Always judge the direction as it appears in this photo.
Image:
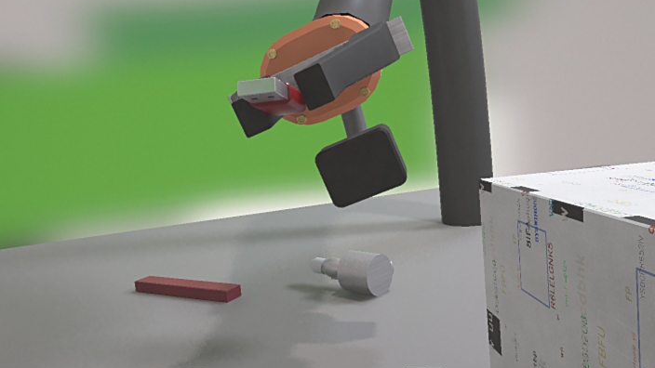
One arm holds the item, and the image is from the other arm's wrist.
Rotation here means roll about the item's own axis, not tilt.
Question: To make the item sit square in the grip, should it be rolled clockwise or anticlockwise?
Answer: anticlockwise
